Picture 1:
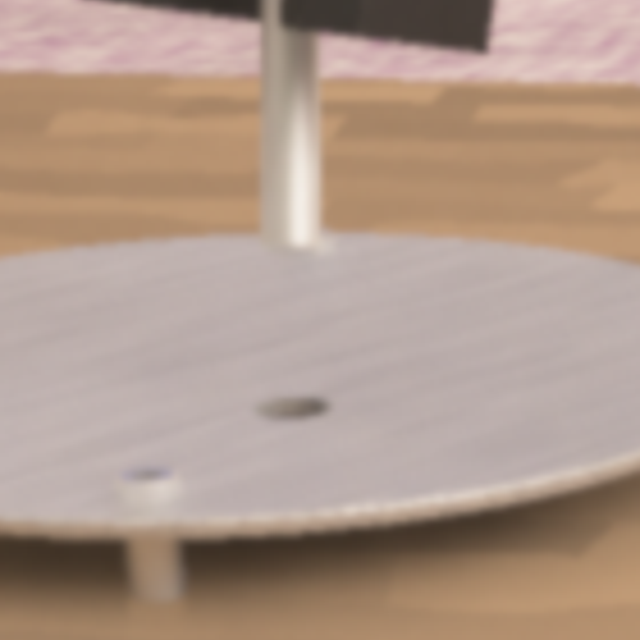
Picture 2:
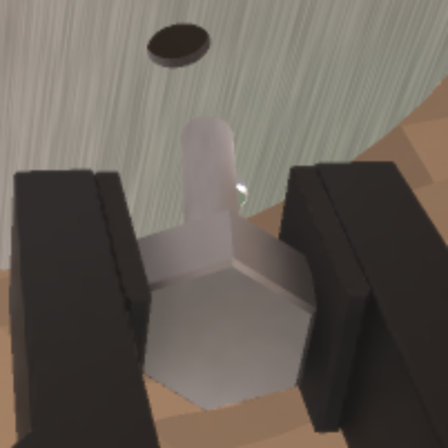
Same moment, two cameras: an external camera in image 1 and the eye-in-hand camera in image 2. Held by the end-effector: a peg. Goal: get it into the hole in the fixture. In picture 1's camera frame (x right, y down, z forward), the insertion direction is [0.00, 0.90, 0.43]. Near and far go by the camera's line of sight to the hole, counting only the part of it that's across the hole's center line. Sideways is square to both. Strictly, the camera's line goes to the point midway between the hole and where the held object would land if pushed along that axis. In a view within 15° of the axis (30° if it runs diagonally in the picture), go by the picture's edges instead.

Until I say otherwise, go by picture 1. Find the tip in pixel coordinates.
(290, 252)

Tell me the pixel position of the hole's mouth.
(293, 407)

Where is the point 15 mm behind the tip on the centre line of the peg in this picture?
(290, 87)

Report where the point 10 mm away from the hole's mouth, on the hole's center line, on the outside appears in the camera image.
(285, 304)

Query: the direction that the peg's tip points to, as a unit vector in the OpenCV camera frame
[-0.02, 0.99, 0.12]

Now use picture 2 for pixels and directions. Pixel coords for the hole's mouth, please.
(178, 45)

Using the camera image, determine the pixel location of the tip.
(206, 135)

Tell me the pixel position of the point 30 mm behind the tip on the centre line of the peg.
(216, 302)

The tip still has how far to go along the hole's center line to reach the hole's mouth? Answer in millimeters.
14.9 mm

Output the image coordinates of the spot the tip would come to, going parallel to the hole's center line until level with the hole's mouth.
(183, 42)

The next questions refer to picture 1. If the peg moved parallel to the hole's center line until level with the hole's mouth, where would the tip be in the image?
(301, 407)

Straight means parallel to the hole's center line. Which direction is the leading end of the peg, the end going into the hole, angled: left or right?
left

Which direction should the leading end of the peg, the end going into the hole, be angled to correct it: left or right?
right

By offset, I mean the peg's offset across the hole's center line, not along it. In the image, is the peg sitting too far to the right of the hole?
Yes

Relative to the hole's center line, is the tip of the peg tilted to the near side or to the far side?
Near side
